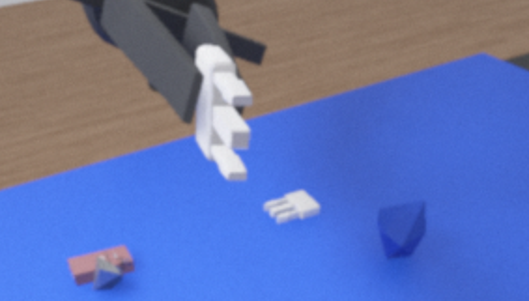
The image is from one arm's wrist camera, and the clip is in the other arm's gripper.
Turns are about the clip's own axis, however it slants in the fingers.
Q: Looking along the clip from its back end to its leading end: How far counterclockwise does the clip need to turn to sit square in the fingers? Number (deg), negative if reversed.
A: 16.1
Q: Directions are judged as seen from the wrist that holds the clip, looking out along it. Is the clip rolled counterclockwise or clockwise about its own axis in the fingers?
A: Clockwise
